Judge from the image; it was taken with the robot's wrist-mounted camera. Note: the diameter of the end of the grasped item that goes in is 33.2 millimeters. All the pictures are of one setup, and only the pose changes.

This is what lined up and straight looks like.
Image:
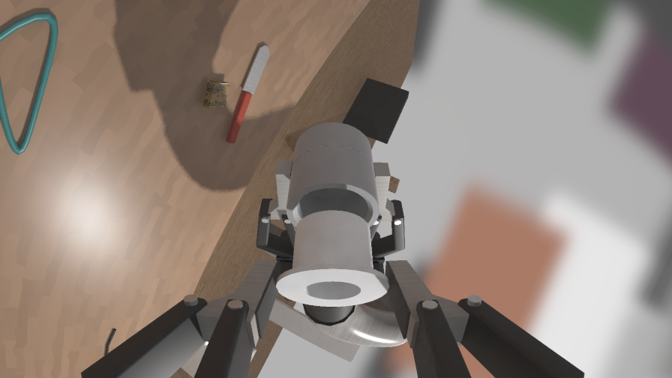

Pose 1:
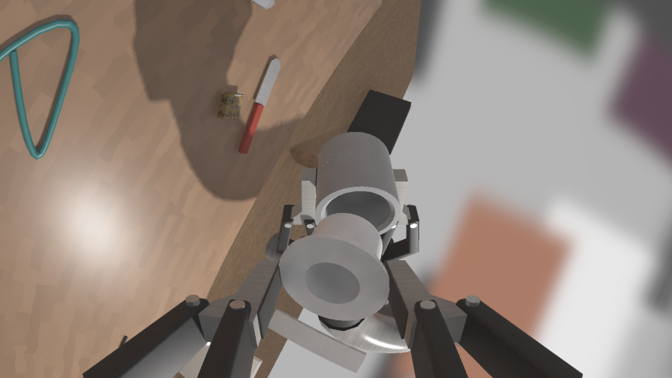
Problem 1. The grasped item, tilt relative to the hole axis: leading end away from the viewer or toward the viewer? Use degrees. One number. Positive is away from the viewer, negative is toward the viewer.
23
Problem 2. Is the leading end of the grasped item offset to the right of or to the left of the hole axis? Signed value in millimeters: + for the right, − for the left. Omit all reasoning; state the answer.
-6
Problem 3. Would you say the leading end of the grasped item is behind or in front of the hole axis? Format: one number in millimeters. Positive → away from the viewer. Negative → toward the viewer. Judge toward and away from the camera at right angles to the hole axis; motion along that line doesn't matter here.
-1

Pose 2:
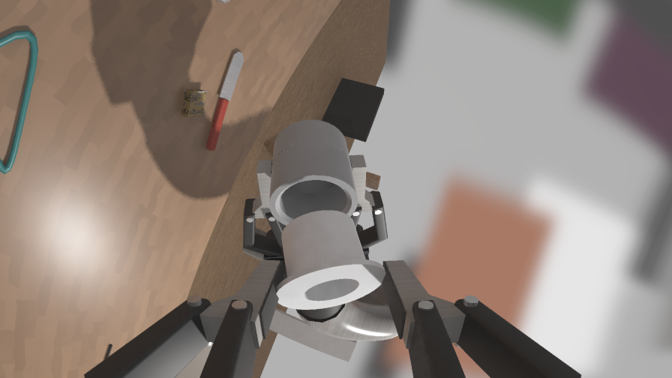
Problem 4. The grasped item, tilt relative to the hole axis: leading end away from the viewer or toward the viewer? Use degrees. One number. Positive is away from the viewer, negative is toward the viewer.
0
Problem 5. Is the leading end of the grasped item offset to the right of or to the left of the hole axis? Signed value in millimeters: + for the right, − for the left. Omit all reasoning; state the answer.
1
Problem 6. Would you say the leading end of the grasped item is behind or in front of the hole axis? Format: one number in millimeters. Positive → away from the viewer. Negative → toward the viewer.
-2

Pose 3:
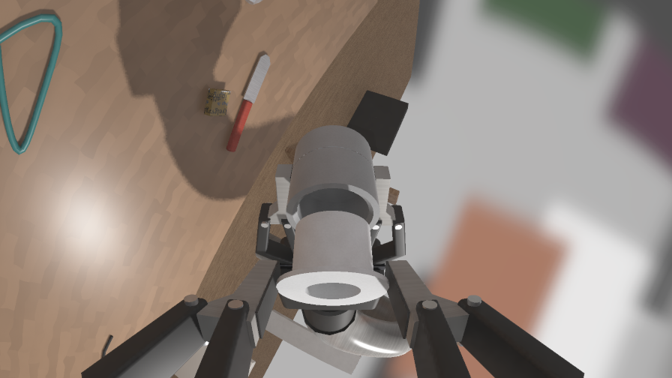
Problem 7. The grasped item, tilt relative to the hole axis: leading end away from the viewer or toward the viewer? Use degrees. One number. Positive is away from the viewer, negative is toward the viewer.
-5
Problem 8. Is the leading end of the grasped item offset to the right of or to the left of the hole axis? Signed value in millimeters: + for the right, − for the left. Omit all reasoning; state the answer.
0
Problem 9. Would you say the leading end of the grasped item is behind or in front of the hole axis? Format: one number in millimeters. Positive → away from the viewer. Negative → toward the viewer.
0
